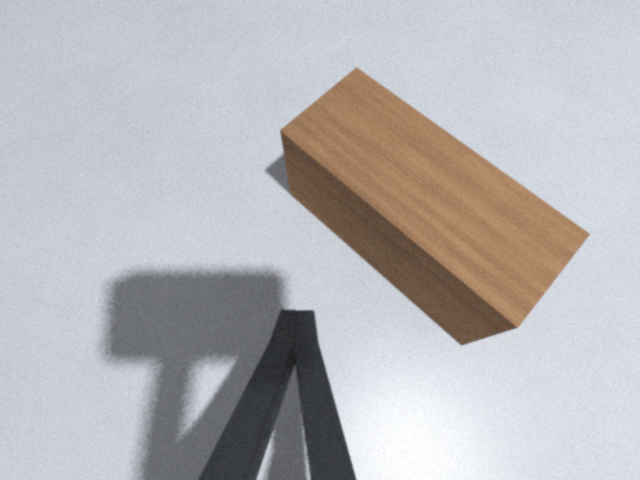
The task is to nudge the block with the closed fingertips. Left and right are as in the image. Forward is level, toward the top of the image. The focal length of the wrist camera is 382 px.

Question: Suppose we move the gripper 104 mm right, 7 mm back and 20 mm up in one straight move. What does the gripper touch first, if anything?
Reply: The block

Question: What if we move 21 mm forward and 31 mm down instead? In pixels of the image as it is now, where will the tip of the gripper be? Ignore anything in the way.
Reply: (302, 288)

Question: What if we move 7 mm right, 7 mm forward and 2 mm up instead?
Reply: (315, 301)

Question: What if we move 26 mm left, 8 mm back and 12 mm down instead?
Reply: (234, 347)

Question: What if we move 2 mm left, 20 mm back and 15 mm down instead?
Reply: (294, 379)

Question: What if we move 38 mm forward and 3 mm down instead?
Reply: (300, 233)
